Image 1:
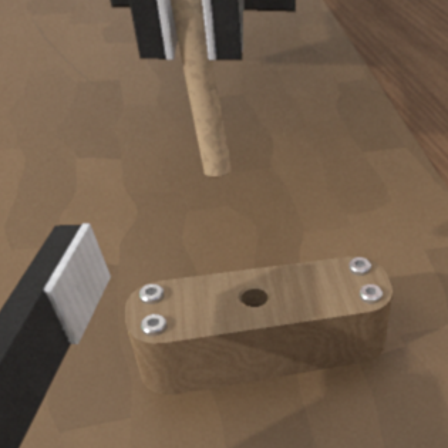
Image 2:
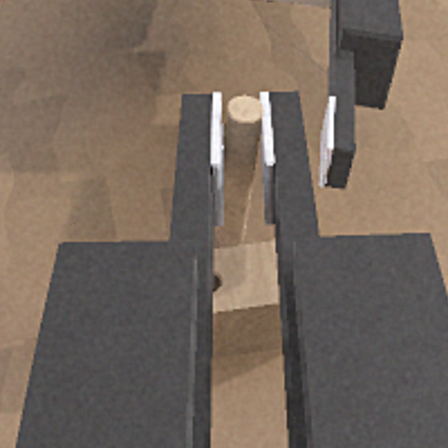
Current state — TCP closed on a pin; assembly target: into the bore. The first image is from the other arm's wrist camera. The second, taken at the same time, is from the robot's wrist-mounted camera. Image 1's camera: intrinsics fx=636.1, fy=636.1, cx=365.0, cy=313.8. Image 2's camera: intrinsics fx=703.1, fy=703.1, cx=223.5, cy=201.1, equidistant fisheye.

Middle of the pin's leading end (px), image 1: (218, 172)
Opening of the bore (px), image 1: (254, 296)
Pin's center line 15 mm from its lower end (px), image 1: (203, 93)
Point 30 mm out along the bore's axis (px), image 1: (245, 176)
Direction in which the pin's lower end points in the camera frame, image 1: [0.05, 0.84, 0.54]
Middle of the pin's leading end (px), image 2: (230, 235)
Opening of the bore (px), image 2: (207, 281)
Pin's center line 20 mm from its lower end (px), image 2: (238, 170)
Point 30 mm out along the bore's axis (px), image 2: (198, 176)
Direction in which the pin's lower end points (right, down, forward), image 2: [-0.05, 0.55, 0.83]
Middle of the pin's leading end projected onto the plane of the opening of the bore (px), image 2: (234, 317)
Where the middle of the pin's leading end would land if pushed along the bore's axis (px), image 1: (228, 265)
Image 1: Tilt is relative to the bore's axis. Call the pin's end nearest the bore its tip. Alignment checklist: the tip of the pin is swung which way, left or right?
right
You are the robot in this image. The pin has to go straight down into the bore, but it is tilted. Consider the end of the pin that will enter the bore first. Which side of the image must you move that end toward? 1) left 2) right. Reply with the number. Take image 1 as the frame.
1
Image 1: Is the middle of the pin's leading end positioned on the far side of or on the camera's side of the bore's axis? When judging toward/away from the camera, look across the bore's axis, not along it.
Far side
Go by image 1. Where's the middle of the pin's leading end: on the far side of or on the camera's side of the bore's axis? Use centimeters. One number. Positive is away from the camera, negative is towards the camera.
1.04
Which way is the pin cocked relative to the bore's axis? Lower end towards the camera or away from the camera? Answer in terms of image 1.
Towards
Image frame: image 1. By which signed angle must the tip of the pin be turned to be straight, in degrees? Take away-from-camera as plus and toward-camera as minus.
+14°
